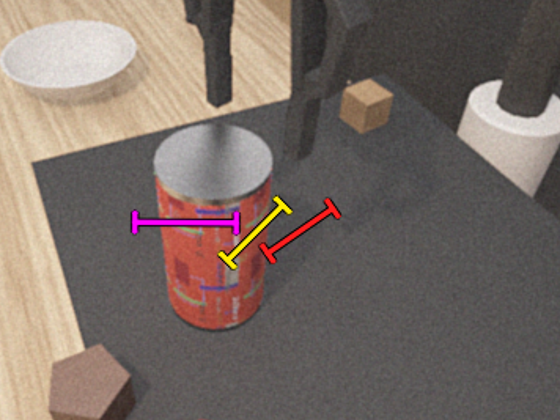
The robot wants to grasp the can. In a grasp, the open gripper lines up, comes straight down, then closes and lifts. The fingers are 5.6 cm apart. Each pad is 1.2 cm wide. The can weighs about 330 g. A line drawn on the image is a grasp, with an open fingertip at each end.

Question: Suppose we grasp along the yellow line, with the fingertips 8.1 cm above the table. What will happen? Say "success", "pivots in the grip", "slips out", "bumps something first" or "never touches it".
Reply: slips out
